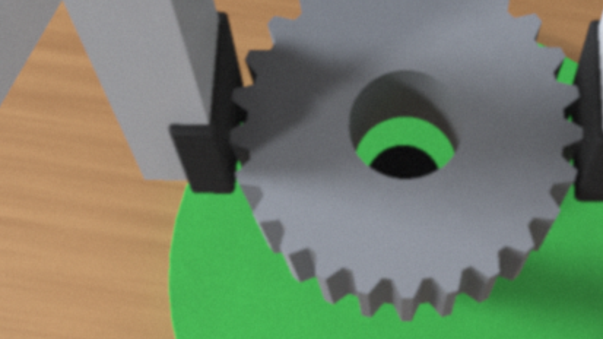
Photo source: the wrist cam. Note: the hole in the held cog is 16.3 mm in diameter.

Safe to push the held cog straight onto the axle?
Yes. It's lined up and straight, so guide it straight on.
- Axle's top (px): (403, 180)
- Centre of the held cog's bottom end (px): (405, 166)
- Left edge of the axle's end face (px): (365, 179)
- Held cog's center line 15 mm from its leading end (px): (405, 133)
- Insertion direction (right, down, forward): [0.00, 0.16, 0.99]
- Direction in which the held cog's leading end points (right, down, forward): [0.00, 0.16, 0.99]
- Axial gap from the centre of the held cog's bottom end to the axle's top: 7.9 mm
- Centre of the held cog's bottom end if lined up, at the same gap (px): (403, 165)
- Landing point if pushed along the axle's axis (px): (404, 181)
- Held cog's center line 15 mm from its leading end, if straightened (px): (406, 133)
